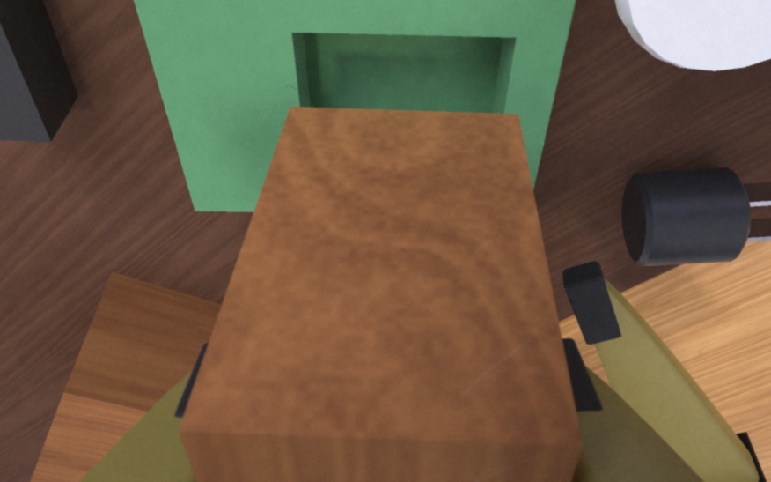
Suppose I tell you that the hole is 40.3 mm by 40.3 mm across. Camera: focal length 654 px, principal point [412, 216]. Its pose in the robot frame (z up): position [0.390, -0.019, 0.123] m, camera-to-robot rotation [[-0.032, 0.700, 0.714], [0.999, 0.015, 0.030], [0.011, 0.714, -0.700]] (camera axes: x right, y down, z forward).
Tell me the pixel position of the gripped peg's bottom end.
[402, 200]
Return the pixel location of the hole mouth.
[402, 124]
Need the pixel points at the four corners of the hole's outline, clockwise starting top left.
[291, 32], [516, 37], [490, 198], [309, 195]
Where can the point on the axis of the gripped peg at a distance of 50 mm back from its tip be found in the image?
[387, 434]
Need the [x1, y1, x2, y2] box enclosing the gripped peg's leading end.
[290, 106, 518, 278]
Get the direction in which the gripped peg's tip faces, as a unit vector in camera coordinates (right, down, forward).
[0.03, -0.63, 0.78]
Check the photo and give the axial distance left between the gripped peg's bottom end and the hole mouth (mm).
16.3 mm
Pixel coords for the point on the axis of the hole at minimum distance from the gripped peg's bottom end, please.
[402, 179]
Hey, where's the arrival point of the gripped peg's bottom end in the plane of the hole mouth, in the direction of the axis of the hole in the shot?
[402, 146]
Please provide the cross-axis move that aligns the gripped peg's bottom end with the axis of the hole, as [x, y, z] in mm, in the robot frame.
[-5.5, -0.2, 0.0]
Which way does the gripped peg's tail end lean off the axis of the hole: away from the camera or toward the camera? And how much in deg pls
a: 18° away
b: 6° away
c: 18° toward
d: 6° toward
d
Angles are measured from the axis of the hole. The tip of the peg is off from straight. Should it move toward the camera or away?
toward
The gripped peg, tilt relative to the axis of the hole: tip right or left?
right
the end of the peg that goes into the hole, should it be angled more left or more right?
left
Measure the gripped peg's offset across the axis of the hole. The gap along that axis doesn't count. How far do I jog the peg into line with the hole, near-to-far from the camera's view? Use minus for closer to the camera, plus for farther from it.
-5.5 mm
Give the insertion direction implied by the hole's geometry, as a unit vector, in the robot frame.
[0.00, 0.00, -1.00]
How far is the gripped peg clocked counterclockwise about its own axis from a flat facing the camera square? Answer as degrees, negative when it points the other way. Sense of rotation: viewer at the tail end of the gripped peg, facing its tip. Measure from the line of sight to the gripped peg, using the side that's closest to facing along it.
2
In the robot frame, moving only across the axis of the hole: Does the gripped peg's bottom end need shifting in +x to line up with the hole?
no
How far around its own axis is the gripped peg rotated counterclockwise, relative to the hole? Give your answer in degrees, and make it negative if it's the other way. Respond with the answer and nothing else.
1
